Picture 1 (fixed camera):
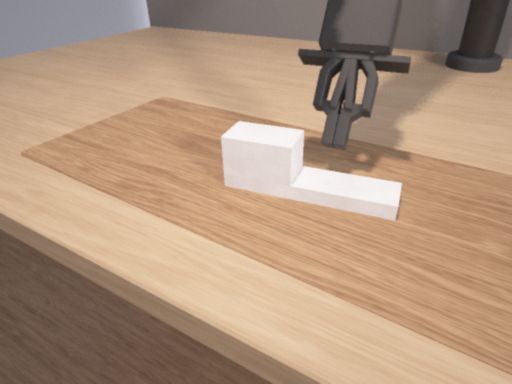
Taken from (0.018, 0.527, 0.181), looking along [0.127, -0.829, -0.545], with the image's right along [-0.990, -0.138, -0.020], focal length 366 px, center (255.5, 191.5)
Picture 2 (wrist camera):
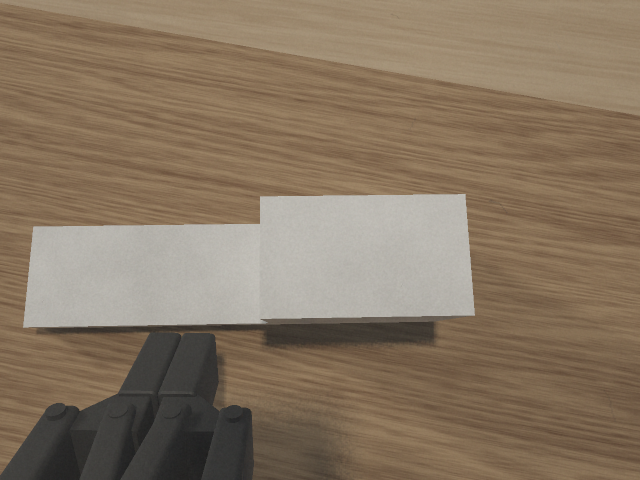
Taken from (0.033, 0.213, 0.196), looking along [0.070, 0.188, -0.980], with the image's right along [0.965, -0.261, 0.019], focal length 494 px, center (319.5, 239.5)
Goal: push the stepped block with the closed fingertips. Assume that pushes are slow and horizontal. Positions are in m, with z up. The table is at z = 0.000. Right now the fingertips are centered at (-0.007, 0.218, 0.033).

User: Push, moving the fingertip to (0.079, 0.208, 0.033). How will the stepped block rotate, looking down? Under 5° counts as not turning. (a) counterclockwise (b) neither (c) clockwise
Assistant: b

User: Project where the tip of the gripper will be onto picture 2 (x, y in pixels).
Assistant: (450, 319)
